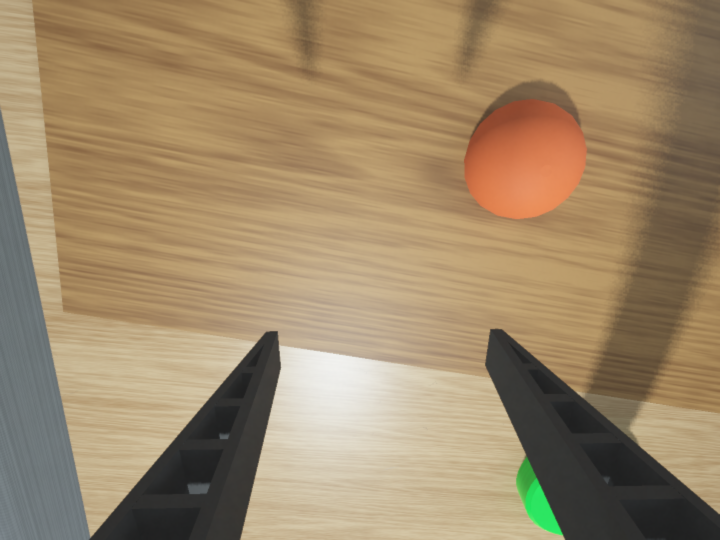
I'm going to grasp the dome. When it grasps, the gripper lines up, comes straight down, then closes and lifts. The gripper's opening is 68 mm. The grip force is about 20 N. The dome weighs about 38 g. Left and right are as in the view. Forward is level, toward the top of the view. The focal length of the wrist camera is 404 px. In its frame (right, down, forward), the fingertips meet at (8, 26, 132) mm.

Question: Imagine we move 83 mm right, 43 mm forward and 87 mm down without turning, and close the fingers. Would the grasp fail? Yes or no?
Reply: Yes
